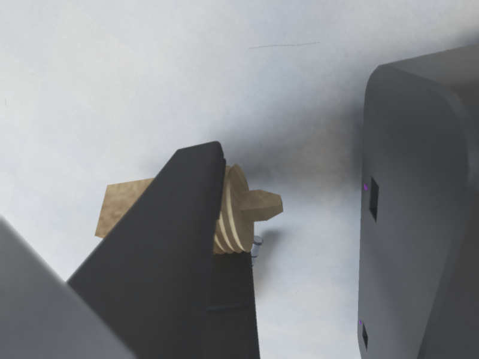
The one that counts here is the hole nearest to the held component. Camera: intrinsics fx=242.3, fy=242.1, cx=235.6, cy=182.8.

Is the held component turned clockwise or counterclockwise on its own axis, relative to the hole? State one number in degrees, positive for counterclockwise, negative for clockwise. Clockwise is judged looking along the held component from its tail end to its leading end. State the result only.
-31

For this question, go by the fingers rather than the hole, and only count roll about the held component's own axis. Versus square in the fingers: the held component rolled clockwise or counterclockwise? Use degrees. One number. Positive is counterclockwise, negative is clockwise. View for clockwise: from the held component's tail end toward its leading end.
-31

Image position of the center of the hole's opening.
[373, 198]

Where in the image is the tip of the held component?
[281, 203]

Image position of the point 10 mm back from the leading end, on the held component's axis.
[252, 207]

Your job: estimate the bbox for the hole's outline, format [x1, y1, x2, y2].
[368, 174, 378, 222]

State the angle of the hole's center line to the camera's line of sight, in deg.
75

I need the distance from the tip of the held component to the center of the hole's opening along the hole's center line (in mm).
27.2

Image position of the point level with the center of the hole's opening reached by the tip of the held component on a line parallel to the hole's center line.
[372, 193]

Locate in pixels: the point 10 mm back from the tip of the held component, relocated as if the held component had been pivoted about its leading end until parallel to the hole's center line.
[252, 206]

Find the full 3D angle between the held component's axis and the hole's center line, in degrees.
0
